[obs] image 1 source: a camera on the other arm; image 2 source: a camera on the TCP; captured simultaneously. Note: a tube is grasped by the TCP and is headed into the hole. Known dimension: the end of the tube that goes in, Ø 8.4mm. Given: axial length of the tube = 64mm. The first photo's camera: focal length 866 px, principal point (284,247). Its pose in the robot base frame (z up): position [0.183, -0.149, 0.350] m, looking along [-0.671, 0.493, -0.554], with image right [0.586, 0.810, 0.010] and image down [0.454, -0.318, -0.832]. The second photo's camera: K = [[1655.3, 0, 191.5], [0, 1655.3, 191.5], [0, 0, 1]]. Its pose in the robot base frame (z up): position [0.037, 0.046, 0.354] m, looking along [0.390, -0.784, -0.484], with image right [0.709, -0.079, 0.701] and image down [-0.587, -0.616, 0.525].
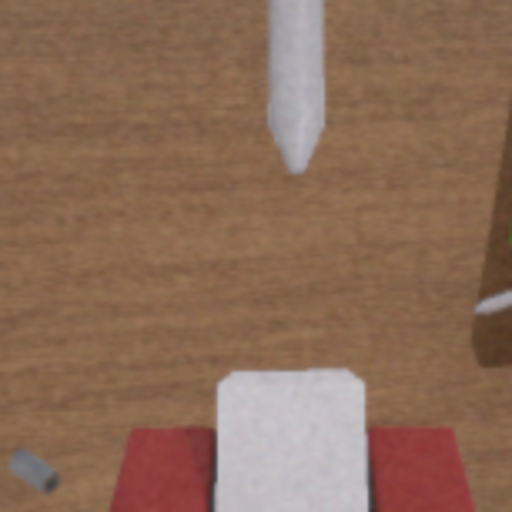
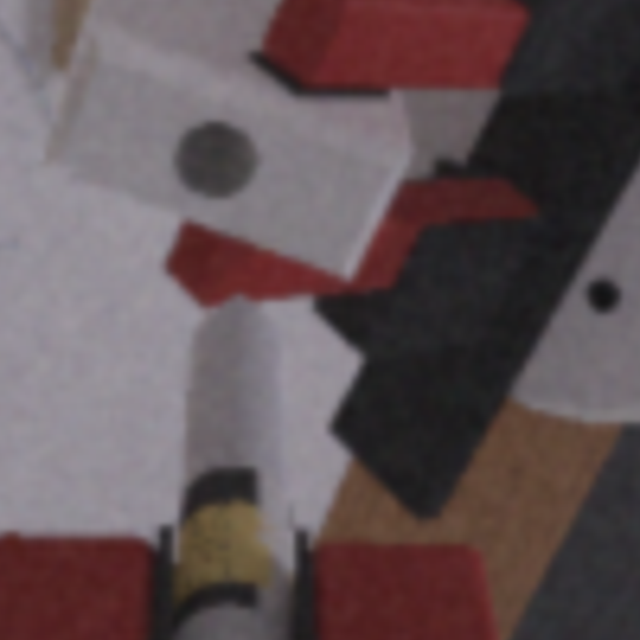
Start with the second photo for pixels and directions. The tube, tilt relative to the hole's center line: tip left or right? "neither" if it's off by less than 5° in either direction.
neither

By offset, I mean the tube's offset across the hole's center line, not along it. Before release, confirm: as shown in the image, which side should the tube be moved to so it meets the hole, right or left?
Left

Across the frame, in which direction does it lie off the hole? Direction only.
right

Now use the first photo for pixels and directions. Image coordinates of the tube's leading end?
(296,171)

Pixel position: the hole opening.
(292,390)

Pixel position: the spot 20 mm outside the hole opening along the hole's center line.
(291,253)

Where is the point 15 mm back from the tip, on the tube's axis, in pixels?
(296,79)

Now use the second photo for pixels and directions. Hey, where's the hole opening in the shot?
(215,160)

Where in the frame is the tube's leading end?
(238,305)

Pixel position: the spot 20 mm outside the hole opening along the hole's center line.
(211,244)

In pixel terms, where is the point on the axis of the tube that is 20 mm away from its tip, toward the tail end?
(236,425)

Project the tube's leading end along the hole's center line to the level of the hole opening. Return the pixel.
(241,162)

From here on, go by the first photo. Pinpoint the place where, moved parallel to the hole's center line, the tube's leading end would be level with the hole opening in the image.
(298,388)

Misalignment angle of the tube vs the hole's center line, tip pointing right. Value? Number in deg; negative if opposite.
0.0
